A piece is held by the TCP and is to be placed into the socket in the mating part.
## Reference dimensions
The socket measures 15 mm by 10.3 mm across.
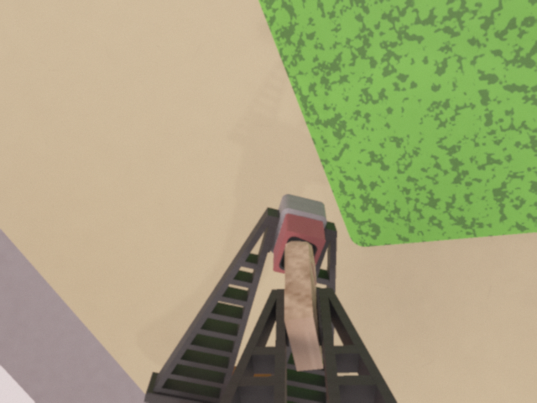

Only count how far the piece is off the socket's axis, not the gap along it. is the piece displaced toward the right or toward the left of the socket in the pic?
toward the right
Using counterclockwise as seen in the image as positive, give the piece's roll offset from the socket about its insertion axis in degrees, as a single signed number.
25.4
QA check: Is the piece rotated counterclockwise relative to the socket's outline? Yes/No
Yes
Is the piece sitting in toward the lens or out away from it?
in
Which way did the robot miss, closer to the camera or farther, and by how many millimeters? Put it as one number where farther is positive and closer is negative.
-3.1 mm
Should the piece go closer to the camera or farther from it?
Farther
